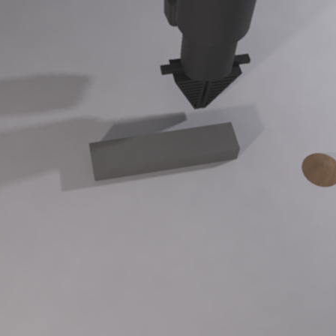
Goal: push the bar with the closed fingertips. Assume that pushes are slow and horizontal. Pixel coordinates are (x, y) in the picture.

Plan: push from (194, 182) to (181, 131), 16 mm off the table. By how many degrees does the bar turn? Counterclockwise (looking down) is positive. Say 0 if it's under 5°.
28
